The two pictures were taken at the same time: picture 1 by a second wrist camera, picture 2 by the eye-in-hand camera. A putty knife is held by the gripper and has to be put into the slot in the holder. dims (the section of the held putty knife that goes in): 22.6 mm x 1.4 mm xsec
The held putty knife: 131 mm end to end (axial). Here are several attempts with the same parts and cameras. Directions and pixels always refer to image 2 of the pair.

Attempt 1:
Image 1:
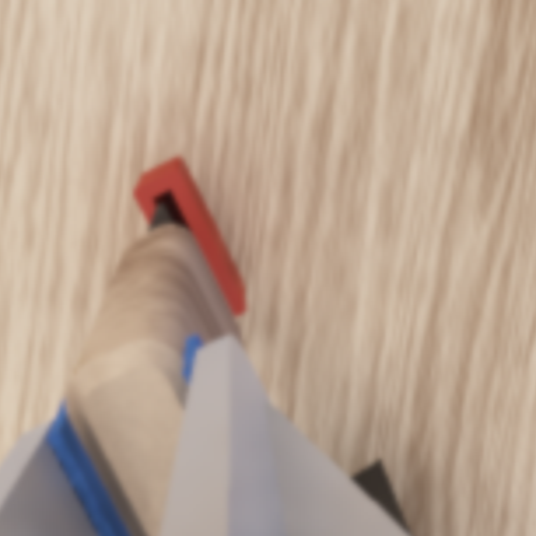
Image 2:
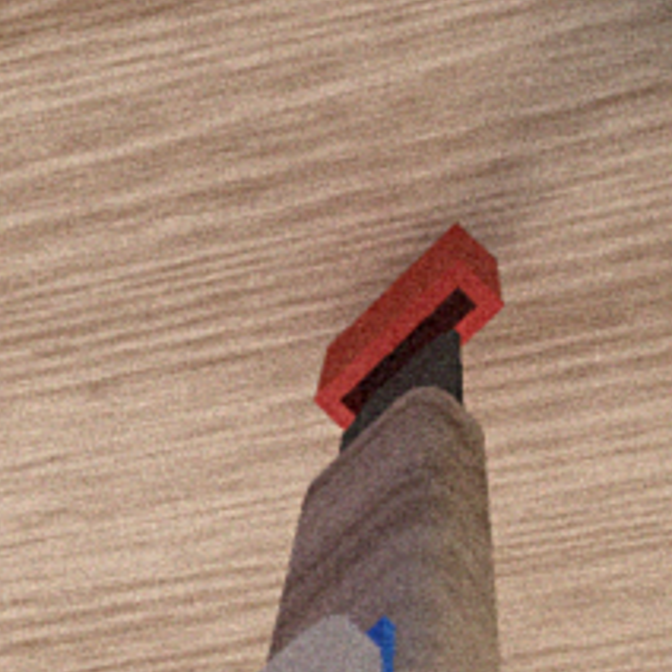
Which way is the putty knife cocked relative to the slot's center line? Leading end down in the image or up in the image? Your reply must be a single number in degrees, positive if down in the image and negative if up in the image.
0

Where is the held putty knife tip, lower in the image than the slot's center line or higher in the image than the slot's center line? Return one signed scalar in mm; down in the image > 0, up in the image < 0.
+0.7

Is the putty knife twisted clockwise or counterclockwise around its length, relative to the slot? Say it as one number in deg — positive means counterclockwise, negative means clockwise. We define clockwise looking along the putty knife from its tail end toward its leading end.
0

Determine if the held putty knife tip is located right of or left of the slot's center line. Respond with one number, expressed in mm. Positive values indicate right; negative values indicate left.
-0.7
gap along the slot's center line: 7.4 mm

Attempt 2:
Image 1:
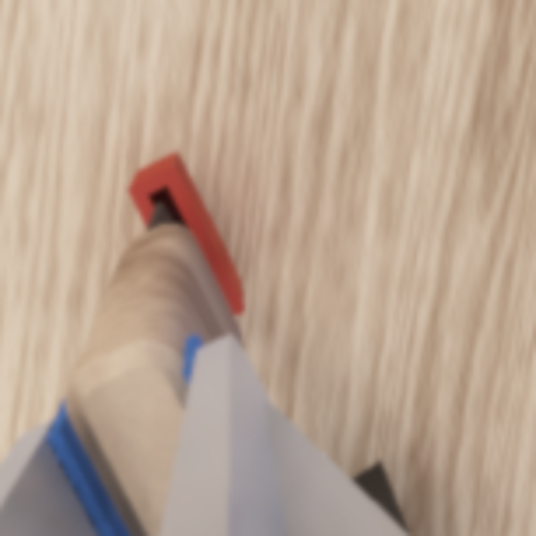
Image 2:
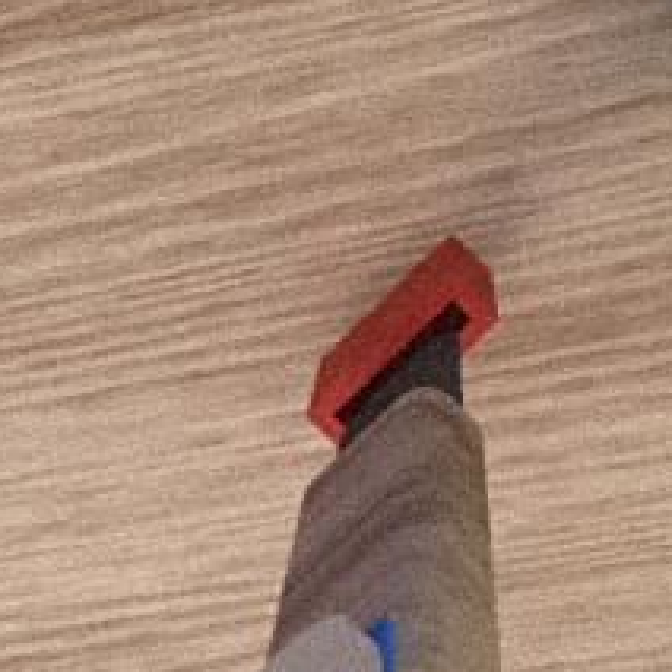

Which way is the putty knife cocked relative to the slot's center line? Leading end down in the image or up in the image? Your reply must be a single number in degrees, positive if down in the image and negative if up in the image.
0

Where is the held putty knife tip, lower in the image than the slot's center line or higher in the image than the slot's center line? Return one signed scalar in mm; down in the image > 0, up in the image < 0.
0.0

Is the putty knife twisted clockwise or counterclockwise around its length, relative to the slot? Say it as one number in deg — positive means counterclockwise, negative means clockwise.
0

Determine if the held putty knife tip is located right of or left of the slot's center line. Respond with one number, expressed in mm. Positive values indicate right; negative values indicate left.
0.0
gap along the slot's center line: 2.3 mm

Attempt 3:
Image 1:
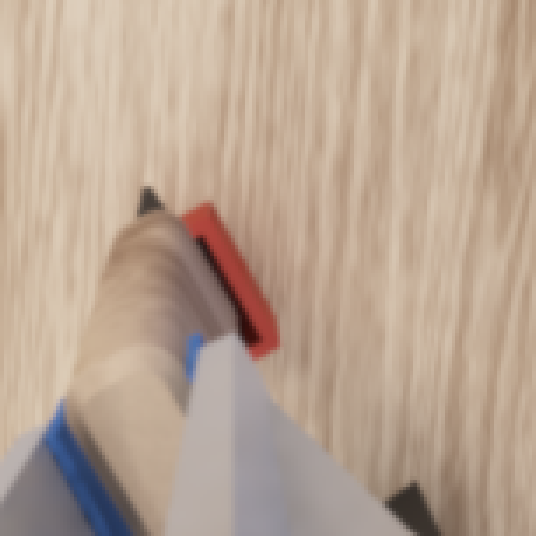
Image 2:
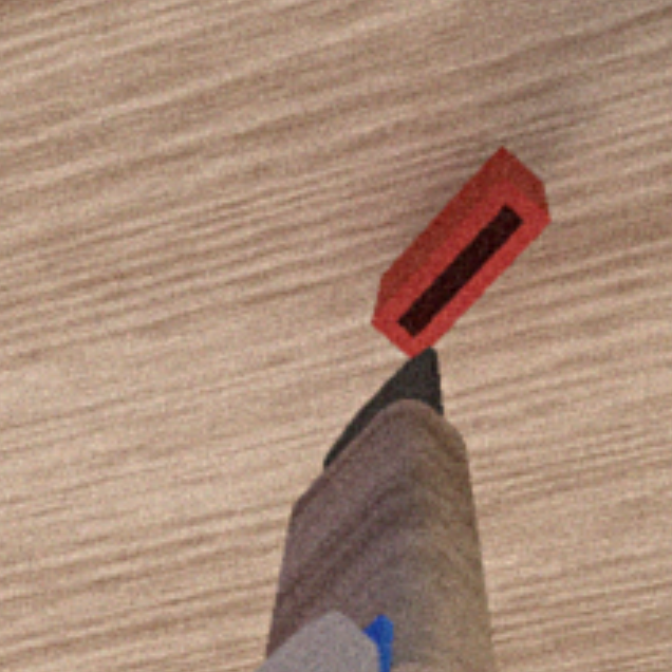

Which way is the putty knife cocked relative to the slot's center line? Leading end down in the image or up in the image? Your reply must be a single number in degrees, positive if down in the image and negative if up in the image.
+3

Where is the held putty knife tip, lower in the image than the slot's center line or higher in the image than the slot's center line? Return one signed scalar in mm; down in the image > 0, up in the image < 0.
+13.6

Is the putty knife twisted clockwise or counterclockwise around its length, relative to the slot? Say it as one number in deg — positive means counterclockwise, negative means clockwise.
-1

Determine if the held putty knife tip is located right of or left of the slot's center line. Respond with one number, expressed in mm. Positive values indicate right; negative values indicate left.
-11.0
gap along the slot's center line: 21.1 mm
